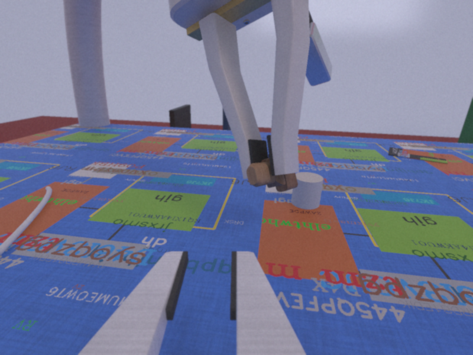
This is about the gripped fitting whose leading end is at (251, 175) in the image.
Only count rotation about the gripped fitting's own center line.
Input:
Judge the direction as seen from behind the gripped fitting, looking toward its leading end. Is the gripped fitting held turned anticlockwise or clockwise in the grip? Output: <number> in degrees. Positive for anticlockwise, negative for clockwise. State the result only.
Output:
-6.4
